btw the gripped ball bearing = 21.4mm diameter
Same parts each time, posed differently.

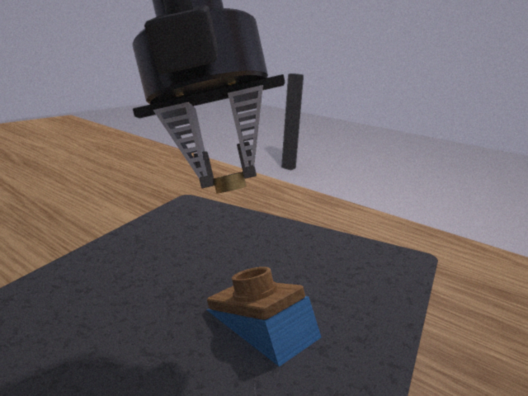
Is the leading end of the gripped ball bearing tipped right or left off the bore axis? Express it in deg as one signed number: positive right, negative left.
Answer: 0
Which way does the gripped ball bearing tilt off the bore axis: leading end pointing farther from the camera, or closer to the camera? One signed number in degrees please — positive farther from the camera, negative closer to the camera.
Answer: 0
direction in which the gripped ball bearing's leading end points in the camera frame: [0.22, 0.97, 0.09]

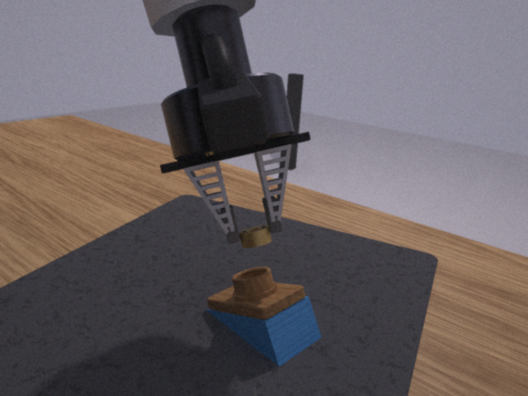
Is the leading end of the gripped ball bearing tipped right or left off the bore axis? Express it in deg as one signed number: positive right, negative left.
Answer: 0
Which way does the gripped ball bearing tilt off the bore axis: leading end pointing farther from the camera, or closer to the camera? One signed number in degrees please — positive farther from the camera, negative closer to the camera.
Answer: 0
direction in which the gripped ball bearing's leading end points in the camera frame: [0.22, 0.97, 0.09]

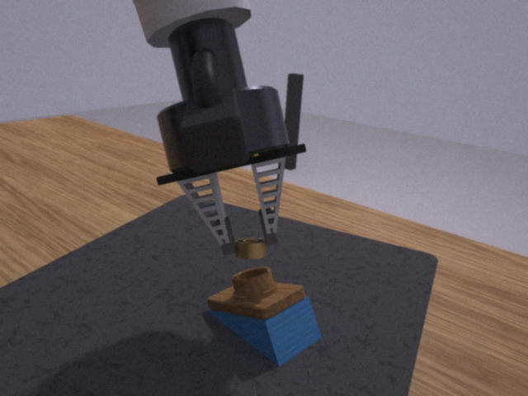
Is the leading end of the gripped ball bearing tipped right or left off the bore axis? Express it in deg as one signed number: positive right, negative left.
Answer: -13
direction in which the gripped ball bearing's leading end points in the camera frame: [0.00, 1.00, 0.09]

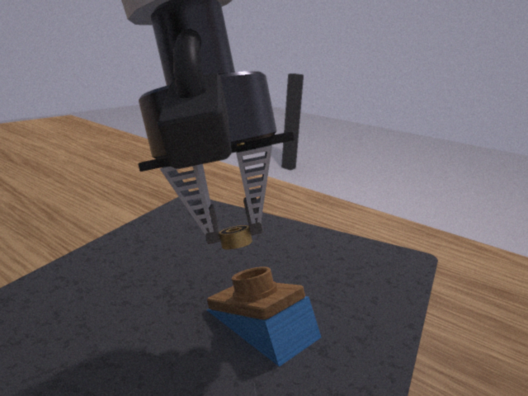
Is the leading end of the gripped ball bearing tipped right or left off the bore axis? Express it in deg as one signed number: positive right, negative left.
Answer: -1
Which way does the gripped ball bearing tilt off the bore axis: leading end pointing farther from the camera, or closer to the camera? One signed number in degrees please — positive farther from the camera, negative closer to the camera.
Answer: 4
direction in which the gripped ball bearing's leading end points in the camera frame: [0.20, 0.97, 0.16]

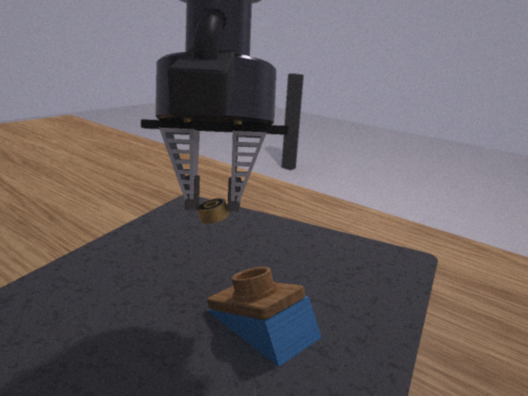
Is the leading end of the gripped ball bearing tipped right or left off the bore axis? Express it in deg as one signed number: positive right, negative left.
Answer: 3
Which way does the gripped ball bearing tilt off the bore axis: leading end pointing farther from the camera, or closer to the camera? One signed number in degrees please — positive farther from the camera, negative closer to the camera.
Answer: 16
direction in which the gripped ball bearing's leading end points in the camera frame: [0.22, 0.91, 0.36]

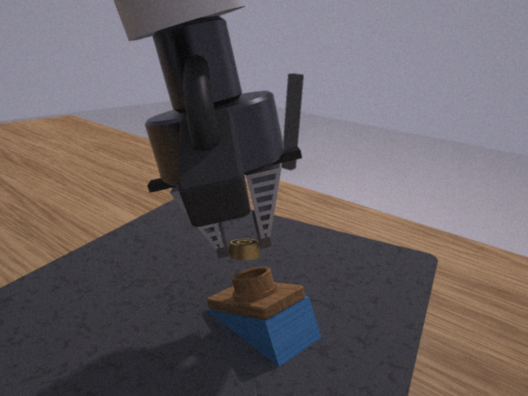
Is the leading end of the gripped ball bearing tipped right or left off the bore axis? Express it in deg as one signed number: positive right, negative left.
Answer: -12
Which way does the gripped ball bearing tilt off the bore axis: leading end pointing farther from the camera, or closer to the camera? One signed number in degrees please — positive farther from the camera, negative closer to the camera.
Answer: 3
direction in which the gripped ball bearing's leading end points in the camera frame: [0.00, 0.99, 0.11]

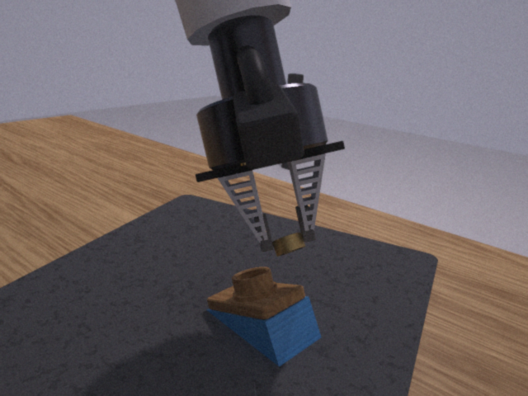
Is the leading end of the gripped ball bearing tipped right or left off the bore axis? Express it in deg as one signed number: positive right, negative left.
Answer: 6
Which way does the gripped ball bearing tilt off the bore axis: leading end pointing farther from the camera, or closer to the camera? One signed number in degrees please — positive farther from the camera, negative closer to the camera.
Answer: -16
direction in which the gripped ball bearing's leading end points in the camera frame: [0.33, 0.92, -0.19]

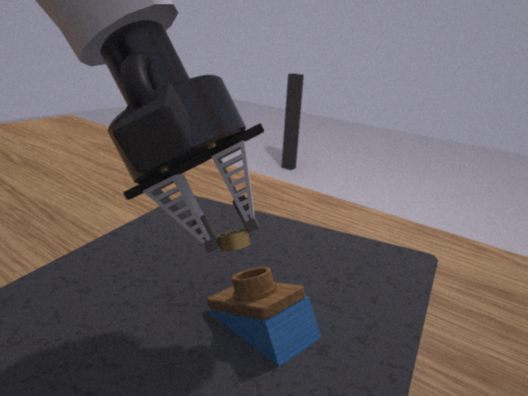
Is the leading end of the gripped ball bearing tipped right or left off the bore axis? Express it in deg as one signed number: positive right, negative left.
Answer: 0
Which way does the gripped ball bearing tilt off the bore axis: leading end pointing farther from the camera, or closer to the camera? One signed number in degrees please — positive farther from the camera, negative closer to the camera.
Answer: 0
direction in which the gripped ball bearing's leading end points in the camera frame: [0.22, 0.97, 0.08]
